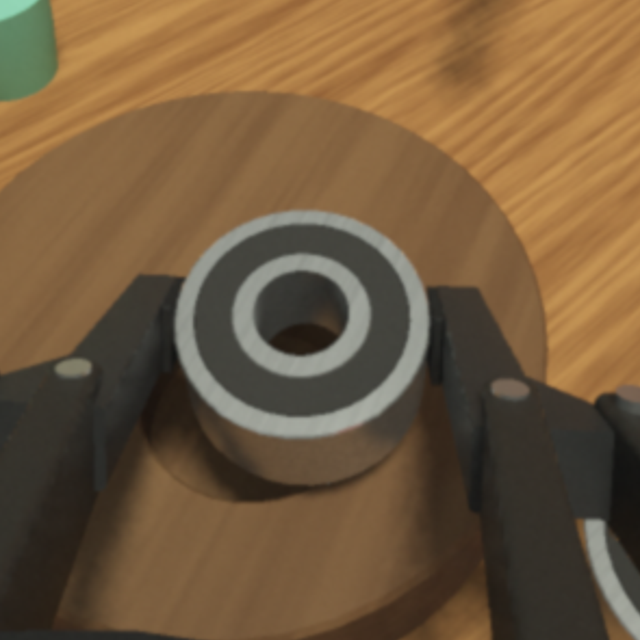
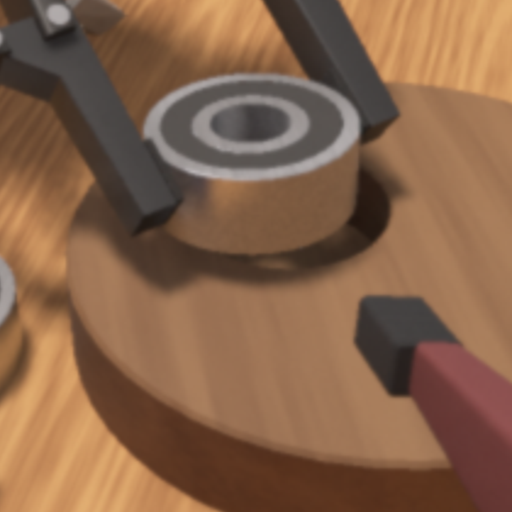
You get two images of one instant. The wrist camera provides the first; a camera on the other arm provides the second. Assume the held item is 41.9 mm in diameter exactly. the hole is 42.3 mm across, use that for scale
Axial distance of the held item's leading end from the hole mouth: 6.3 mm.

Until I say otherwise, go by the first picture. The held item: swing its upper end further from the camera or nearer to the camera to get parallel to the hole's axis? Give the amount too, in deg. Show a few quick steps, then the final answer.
Bottom at (305, 363)
10 mm back along its center line: (302, 334)
If it were straight, that would be at (304, 331)
The difference has a component of 2.6 px nearer to the camera
At about 5.17 px/mm, that's 2.6 / 5.17 = 0.5 mm
Its upper end leans asin(0.5 / 10) = 3° that way, so its bottom points further from the camera
=> further, 3°
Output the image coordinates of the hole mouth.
(254, 381)
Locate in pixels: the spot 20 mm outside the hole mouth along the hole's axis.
(247, 318)
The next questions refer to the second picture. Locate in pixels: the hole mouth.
(286, 203)
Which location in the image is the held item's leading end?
(250, 195)
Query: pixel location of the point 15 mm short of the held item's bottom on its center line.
(250, 131)
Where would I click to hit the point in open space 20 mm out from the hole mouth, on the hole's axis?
(289, 123)
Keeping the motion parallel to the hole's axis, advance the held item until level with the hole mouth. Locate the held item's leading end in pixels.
(249, 220)
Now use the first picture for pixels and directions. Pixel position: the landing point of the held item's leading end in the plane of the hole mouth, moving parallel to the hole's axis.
(306, 382)
